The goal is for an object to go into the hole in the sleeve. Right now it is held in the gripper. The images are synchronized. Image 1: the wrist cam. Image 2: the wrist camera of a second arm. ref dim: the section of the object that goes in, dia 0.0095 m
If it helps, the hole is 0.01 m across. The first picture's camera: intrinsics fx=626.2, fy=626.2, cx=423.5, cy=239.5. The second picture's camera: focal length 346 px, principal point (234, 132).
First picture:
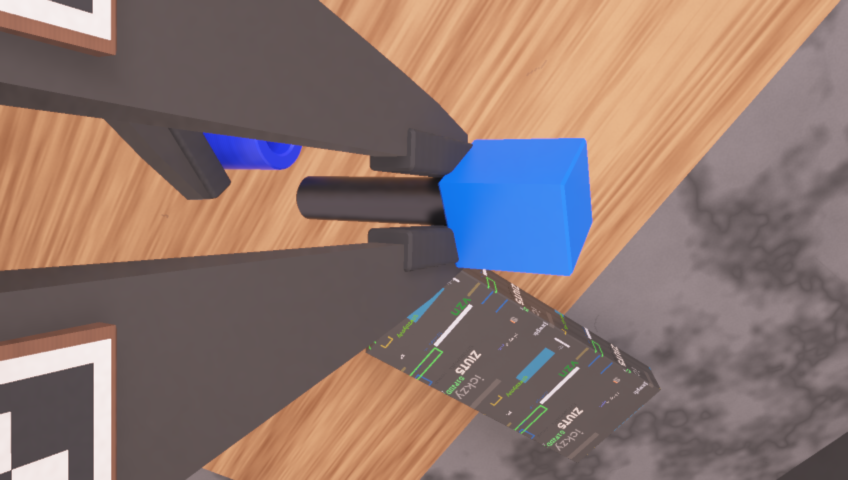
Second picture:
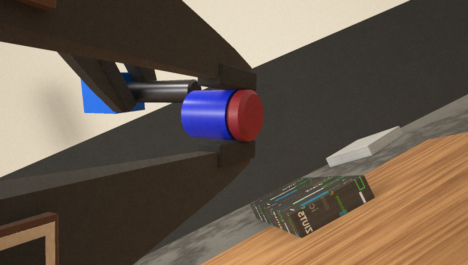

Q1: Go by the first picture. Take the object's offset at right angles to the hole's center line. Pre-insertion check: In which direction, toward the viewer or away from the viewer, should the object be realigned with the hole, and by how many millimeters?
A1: Away from the viewer, 1.6 mm

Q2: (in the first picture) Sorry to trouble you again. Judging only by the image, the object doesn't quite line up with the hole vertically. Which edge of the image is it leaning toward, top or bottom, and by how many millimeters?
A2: Bottom, 14.5 mm

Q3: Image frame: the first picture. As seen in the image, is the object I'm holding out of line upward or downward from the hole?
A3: downward

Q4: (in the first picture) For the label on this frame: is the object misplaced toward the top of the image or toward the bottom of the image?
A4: Bottom
